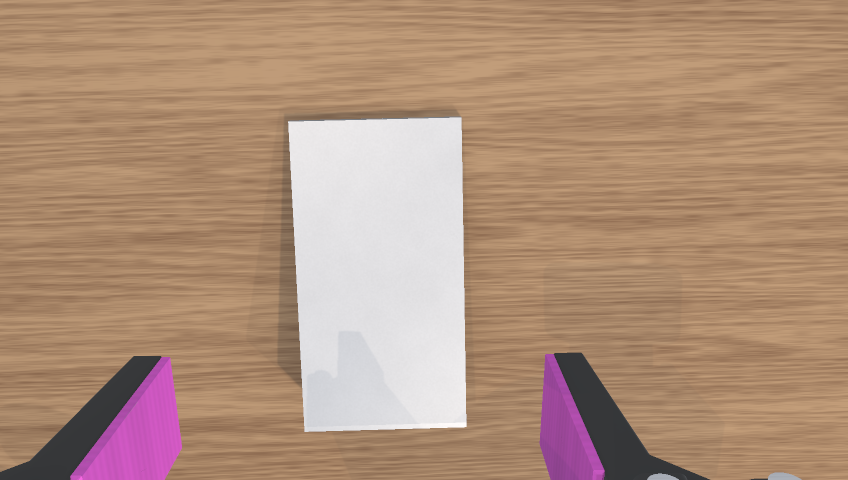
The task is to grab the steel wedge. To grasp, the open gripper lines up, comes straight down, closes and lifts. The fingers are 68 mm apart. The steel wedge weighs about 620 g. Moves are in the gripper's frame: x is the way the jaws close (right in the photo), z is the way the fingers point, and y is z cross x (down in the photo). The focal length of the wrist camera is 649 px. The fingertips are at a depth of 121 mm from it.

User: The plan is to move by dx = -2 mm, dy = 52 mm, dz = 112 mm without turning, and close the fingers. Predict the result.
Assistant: It's held firmly, and lifts cleanly.

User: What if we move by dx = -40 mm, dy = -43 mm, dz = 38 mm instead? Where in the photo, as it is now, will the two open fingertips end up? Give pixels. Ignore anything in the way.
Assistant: (29, 137) and (339, 137)

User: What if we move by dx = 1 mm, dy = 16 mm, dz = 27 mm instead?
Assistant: (229, 399) and (521, 396)

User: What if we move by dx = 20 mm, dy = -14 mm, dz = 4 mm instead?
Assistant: (285, 321) and (649, 318)
